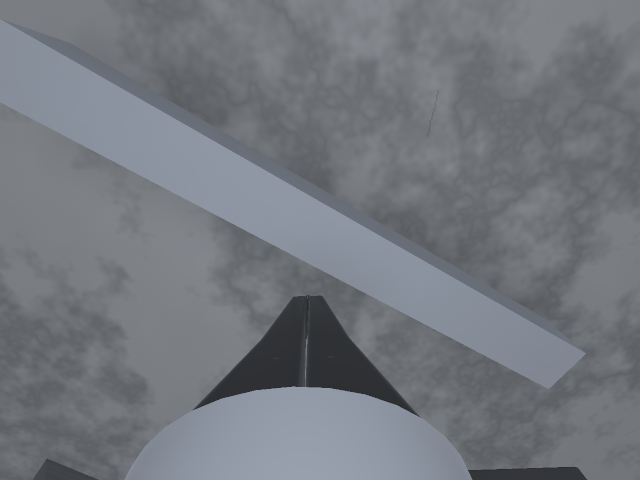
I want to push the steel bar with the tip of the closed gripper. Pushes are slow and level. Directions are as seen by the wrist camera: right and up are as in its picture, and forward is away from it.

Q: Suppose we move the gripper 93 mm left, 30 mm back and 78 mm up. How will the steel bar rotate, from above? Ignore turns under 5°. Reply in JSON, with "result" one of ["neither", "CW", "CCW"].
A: {"result": "neither"}

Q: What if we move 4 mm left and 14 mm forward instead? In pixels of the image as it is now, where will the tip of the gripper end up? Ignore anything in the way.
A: [301, 296]
